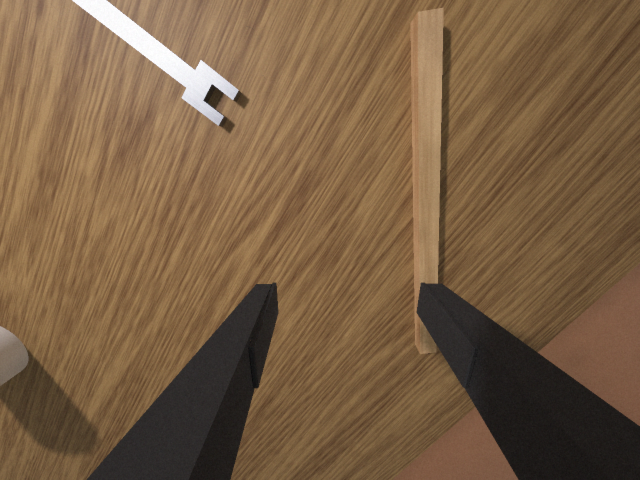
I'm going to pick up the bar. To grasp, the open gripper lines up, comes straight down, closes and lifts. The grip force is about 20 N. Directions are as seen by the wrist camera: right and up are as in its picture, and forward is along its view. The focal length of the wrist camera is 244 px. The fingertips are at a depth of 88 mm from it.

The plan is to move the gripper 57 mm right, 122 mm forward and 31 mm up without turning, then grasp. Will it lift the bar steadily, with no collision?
No

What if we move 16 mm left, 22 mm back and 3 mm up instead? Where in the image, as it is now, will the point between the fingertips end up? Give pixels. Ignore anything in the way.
(297, 305)

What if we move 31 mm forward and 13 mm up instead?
(340, 255)

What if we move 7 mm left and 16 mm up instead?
(329, 252)

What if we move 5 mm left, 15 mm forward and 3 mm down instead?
(331, 295)

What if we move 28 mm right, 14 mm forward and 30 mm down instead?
(410, 360)

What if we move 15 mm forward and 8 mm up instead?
(343, 270)

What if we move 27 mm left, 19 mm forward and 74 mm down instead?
(281, 455)

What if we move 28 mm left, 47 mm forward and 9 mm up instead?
(287, 261)
